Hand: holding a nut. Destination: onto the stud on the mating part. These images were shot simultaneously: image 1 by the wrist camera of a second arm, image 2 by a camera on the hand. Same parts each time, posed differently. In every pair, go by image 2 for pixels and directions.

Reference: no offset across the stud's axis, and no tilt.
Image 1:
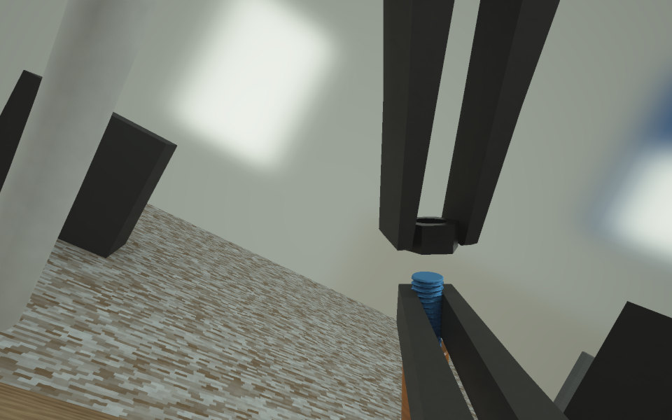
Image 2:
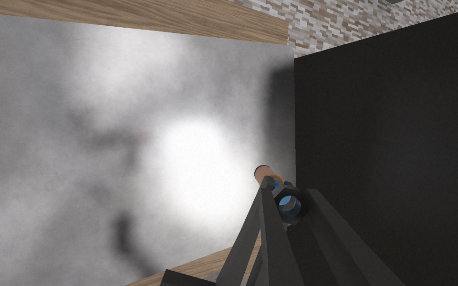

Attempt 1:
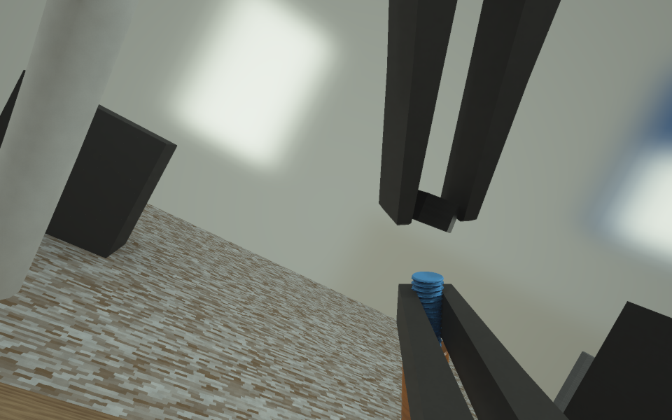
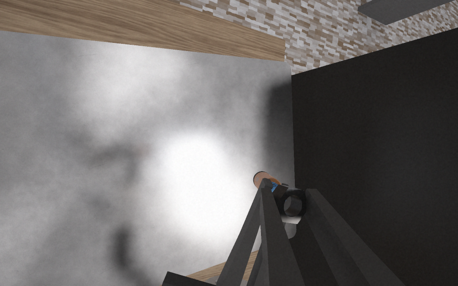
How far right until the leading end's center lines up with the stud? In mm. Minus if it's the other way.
1.9

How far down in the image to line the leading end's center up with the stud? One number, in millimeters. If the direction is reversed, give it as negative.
0.9
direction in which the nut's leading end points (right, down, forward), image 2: [-0.37, -0.04, 0.93]
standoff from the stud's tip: 20.0 mm
